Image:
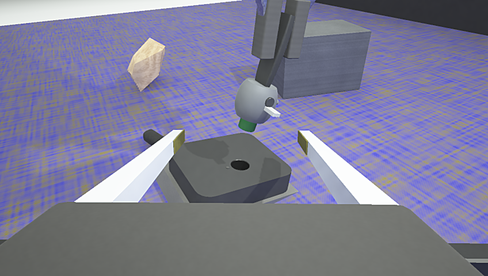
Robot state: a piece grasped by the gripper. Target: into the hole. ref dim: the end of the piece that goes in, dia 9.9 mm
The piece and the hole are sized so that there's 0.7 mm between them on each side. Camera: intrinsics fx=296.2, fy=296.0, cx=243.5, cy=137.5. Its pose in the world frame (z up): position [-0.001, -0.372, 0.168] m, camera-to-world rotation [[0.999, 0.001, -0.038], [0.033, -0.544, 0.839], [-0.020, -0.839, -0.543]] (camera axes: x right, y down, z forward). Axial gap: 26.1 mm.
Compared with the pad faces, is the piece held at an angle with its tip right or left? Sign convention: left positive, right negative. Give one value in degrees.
13

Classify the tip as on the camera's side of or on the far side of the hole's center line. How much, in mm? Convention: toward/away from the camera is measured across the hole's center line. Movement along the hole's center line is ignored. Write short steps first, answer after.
Tip at (246, 128), hole at (240, 164)
Gap along the axis ≈ 26.1 mm
Pushed straight in, it lands at (241, 166)
Its miss has a component of 1.3 px towards the camera
Scale that way ≈ 0.91 px/mm
Offset = 1.3 / 0.91 = 1.4 mm
Answer: 1.4 mm to the camera's side

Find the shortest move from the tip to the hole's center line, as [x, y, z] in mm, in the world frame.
[-0.8, 1.5, 0.0]

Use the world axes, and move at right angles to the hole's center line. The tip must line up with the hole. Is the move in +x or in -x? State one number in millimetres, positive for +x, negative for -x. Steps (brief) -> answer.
Move right ≈ -0.8 mm, along [0.99, -0.04, -0.12]
Move away from the camera ≈ 1.5 mm, along [0.03, 1.00, -0.09]
x: -0.8 × 0.99 + 1.5 × 0.03 = -0.7 mm
Answer: -0.7

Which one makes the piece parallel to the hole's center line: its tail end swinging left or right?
Left

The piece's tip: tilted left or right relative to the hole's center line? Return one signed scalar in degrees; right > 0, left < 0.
-12

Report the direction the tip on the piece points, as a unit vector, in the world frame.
[-0.32, -0.17, -0.93]

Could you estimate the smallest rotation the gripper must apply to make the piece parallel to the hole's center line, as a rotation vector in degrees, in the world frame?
[5, -12, 0]

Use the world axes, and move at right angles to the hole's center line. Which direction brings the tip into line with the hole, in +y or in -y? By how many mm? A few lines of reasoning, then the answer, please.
Move right ≈ -0.8 mm, along [0.99, -0.04, -0.12]
Move away from the camera ≈ 1.5 mm, along [0.03, 1.00, -0.09]
y: -0.8 × -0.04 + 1.5 × 1.0 = 1.5 mm
Answer: 1.5 mm +y

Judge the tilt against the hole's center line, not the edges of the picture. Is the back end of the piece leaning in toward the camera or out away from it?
away

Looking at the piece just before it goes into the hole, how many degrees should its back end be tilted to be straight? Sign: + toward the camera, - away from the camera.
+6°

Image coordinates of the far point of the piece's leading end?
(246, 125)

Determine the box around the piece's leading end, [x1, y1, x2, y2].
[238, 124, 254, 132]

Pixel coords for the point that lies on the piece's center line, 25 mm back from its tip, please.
(260, 87)

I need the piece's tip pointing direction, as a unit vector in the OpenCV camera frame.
[-0.31, 0.87, 0.37]

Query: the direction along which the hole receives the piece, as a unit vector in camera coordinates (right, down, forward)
[-0.11, 0.87, 0.47]

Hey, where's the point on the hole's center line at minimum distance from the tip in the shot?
(244, 127)

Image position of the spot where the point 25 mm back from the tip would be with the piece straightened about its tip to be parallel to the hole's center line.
(251, 86)
